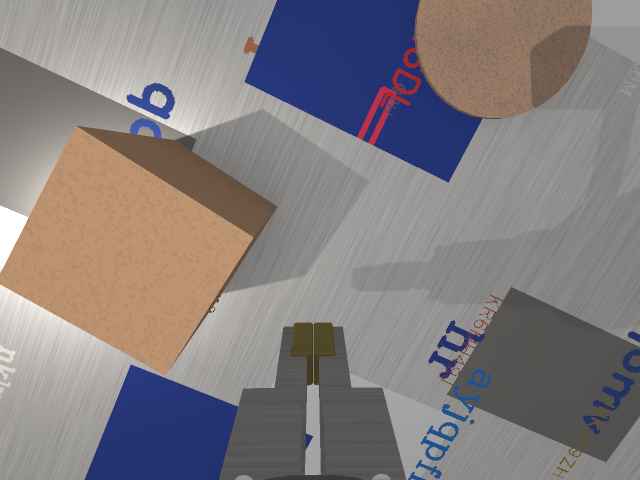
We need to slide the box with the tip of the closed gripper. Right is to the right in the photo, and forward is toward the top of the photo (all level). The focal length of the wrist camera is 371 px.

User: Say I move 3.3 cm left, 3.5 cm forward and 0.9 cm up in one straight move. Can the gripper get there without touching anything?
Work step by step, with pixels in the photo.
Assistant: Path of the gripper's tip: (313, 336) to (237, 273)
Height above the table: 6.5 cm to 7.4 cm
After 3.6 cm, a finger hits the box at (226, 280).
Answer: No.
